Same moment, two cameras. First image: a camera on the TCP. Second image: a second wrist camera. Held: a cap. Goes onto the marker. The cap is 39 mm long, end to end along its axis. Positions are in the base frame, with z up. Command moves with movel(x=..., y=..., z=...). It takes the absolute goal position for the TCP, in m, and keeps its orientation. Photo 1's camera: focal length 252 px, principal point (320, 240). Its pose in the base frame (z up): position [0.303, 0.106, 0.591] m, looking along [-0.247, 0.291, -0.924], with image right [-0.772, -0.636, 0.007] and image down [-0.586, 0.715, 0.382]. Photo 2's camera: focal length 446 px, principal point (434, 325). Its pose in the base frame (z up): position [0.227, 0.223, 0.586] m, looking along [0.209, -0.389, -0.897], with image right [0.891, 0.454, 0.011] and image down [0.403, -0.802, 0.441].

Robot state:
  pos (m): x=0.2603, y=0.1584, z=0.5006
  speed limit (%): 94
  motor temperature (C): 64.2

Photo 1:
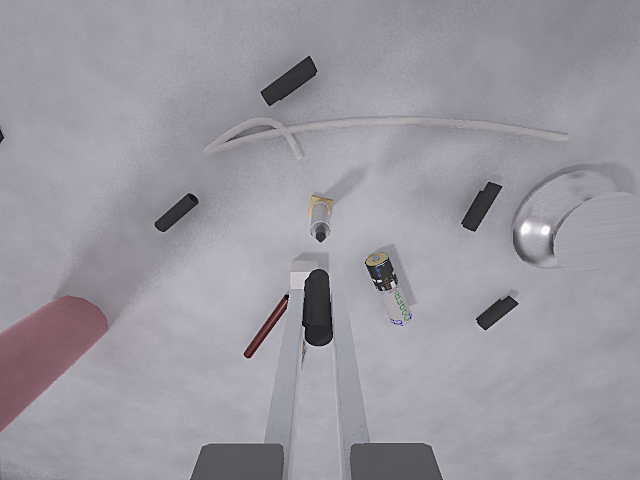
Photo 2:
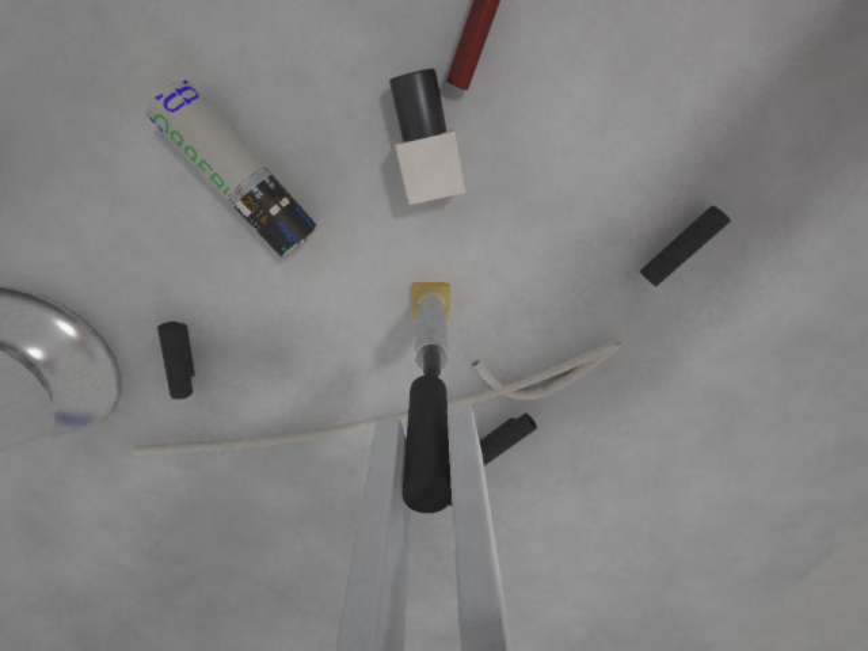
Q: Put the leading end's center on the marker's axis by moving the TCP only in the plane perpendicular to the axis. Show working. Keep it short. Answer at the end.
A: Now at x=0.2603, y=0.1584, z=0.5006
Move by x=0.0063, y=-0.0096, z=0.0000
x: 0.2603 + 0.0063 = 0.2666
y: 0.1584 - 0.0096 = 0.1488
z: 0.5006 + 0.0000 = 0.5006
Answer: movel(x=0.2666, y=0.1488, z=0.5006)
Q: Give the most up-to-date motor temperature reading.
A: 64.2 C
